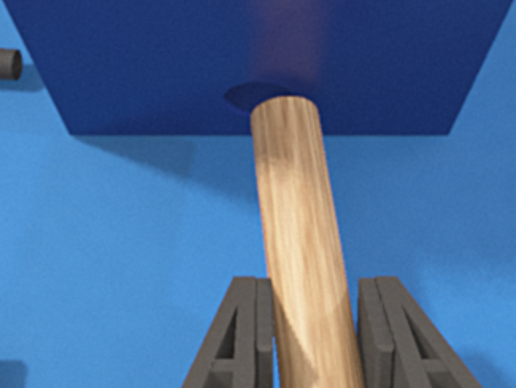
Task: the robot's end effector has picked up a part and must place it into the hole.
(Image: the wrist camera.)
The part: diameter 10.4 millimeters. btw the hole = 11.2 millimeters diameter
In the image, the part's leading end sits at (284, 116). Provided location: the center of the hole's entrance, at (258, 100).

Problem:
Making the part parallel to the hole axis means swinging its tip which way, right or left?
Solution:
Right
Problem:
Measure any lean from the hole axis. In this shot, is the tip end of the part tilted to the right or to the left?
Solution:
It's tilted to the left.
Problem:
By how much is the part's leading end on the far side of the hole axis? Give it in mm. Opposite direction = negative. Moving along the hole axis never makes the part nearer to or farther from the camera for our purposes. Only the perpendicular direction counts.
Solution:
0.2
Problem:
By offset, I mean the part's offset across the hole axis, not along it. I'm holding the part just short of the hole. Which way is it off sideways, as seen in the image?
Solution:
Right.
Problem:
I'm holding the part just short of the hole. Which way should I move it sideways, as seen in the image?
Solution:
Left.
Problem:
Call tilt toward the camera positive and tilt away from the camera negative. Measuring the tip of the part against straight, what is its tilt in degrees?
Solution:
-6°
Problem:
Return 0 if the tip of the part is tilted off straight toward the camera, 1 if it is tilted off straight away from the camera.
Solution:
1
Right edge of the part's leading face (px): (317, 113)
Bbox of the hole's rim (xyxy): [222, 82, 293, 117]
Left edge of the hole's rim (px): (222, 100)
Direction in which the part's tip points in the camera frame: [-0.10, -0.81, 0.58]
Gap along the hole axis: 2.7 mm
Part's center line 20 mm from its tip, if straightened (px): (286, 241)
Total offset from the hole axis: 4.0 mm
